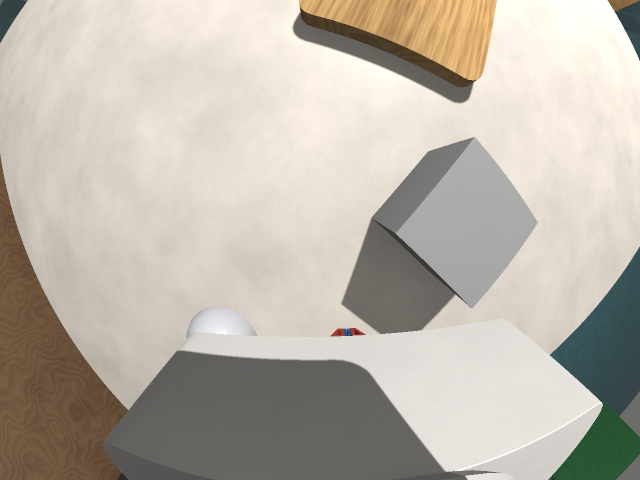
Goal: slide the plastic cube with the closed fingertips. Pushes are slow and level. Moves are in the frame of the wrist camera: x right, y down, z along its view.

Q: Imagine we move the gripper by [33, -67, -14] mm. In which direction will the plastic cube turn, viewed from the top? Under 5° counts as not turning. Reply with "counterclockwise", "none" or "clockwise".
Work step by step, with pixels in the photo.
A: The push goes from [346, 333] to [418, 203].
In the photo, it goes mostly up.
The center of mass is at [451, 219].
The push's line passes left of the center of mass.
Pushing up, left of the center of mass, turns it clockwise.
Answer: clockwise

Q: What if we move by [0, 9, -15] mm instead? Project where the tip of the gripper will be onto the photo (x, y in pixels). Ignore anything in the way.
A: [349, 360]

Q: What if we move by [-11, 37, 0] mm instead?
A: [325, 391]

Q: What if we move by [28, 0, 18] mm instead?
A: [389, 321]

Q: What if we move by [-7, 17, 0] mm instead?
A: [332, 361]

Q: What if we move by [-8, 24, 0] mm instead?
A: [330, 372]

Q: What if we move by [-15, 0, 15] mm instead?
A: [318, 324]
